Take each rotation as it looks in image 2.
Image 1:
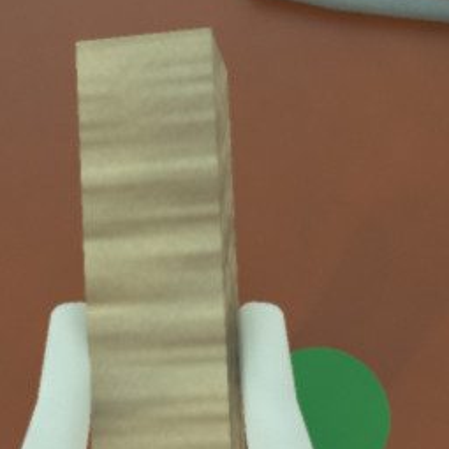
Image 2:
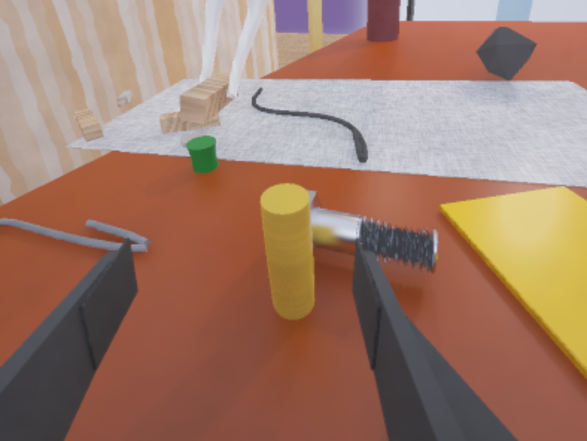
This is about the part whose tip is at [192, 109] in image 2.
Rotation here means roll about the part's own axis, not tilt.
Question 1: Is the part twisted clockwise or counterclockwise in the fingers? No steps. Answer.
Clockwise
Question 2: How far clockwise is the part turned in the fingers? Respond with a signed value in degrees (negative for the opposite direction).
10
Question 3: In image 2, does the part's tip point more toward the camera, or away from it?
Toward
